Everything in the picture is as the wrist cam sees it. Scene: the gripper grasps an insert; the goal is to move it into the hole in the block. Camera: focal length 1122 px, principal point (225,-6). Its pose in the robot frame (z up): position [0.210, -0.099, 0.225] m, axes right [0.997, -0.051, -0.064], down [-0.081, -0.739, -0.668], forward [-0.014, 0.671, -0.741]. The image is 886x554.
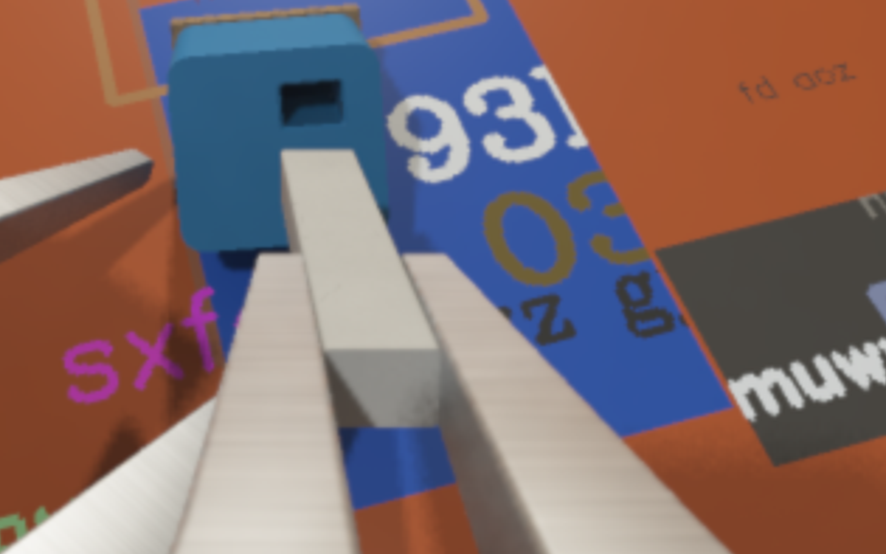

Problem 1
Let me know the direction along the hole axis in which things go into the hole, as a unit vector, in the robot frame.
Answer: [0.00, 0.77, -0.64]

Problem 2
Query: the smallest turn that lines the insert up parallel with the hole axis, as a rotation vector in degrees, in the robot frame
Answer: [0, 0, -1]

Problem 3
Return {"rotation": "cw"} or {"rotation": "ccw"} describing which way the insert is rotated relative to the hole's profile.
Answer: {"rotation": "cw"}

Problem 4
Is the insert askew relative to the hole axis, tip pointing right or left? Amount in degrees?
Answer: Left, 1°

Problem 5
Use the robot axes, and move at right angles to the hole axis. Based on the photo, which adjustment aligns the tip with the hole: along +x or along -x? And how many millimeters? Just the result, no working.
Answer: +x, 2.5 mm

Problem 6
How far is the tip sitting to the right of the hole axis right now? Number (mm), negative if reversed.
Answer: -2.4

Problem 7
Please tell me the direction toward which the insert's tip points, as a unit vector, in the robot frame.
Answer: [-0.01, 0.77, -0.64]

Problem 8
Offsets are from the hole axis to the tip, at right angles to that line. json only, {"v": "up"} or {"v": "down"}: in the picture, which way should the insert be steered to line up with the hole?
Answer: {"v": "up"}

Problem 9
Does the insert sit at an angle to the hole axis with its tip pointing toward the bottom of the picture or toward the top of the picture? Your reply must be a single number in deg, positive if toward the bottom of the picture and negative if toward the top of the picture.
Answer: 0

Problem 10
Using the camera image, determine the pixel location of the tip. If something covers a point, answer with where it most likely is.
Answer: (317,175)

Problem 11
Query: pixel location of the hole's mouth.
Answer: (312,104)

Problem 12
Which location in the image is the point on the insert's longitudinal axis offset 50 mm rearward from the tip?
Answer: (351,288)

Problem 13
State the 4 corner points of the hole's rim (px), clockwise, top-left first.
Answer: (279,85), (341,81), (344,123), (283,128)

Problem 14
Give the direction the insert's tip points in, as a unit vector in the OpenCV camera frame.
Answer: [-0.01, -0.14, 0.99]

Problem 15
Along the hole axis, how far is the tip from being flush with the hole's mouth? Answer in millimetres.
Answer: Hard to tell from nearly end-on: roughly 28 to 53 mm. A look from the side would settle it.

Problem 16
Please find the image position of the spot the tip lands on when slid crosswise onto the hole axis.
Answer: (330,165)

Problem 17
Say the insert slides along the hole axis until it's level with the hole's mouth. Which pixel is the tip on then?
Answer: (300,113)

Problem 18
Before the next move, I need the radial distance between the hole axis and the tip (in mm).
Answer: 3.1 mm
